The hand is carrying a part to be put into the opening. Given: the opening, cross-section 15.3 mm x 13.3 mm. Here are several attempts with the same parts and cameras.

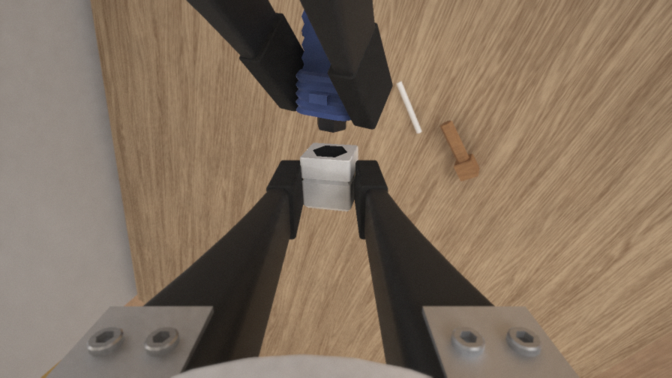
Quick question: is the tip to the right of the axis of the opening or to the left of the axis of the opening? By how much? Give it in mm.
Right, 0.9 mm
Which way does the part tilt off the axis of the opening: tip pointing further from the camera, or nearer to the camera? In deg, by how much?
Further, 4°
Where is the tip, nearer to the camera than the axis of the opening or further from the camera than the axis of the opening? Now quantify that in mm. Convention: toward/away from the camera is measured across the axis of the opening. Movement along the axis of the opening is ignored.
Further, 5.9 mm
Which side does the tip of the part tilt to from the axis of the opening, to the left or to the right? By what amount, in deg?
Left, 4°
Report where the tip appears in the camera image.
(331, 127)
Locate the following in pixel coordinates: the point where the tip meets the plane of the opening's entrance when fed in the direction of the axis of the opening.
(331, 146)

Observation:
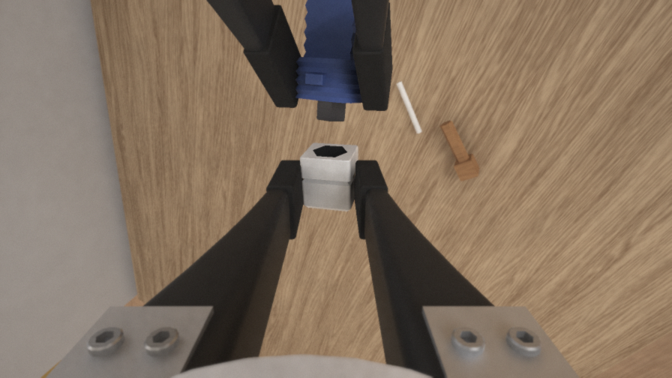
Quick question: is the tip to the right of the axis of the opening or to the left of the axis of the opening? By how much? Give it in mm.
Right, 0.7 mm
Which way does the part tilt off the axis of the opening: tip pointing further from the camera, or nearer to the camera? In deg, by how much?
Nearer, 9°
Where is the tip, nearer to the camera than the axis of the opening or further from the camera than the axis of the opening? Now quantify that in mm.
Further, 4.1 mm
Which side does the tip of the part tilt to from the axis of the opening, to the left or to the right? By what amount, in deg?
Left, 6°
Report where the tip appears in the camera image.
(330, 119)
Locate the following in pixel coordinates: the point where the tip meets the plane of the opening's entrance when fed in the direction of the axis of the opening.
(331, 147)

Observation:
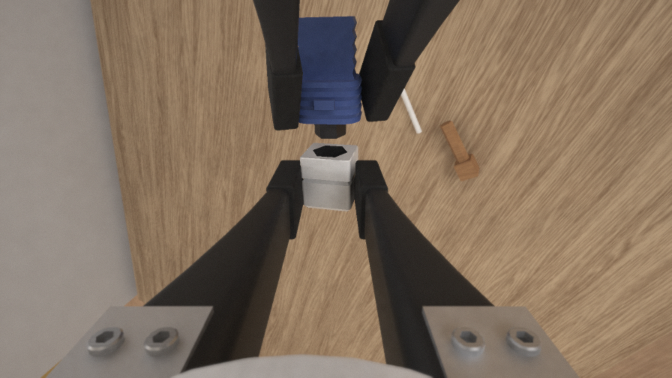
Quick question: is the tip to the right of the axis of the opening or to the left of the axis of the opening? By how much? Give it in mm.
Right, 0.4 mm
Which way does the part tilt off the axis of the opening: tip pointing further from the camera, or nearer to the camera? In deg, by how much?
0°
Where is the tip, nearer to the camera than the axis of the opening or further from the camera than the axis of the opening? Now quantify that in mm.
Further, 2.5 mm
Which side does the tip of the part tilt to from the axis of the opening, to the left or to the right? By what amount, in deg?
0°
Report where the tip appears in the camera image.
(330, 134)
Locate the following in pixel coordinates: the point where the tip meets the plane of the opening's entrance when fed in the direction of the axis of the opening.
(330, 149)

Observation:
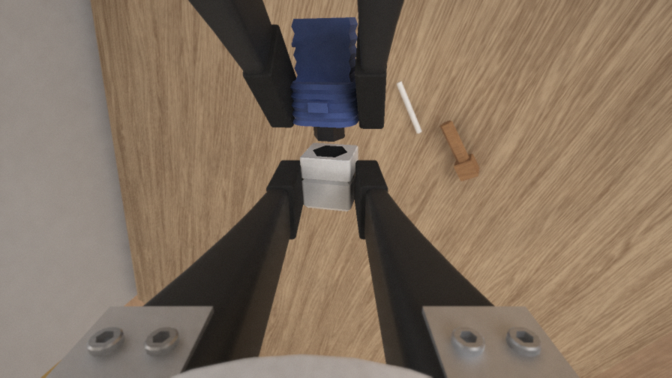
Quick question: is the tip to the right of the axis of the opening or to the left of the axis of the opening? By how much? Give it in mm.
Left, 0.1 mm
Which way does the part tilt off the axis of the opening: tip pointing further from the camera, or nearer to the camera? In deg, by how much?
0°
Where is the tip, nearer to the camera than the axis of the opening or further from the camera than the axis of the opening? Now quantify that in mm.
Further, 0.1 mm
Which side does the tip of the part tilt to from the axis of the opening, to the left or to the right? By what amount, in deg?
0°
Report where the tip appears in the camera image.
(329, 137)
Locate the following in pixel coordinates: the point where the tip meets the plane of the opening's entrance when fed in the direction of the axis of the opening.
(329, 151)

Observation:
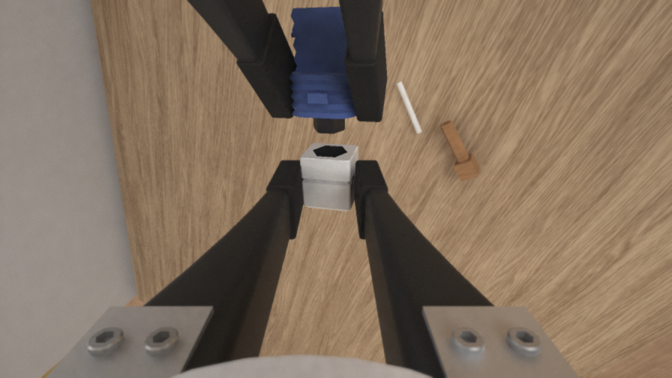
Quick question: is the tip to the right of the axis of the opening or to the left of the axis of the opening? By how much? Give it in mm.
0.0 mm
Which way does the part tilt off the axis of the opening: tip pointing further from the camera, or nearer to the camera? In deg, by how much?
0°
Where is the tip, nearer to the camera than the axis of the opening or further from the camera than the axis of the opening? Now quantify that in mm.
0.0 mm
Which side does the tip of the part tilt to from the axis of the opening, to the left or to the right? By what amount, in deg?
0°
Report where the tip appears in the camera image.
(329, 129)
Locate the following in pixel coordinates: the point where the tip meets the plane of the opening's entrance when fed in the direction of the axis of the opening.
(330, 151)

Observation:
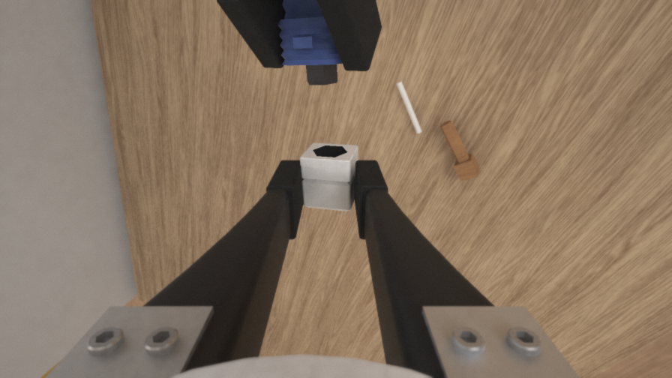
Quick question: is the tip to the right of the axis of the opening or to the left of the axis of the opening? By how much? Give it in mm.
Left, 2.1 mm
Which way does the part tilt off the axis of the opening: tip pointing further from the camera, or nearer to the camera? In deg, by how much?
Nearer, 1°
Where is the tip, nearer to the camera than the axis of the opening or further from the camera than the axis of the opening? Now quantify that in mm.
Further, 4.6 mm
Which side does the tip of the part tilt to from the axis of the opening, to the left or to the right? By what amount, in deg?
Right, 2°
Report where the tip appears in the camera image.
(322, 82)
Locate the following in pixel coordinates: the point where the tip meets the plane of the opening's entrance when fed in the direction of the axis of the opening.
(325, 147)
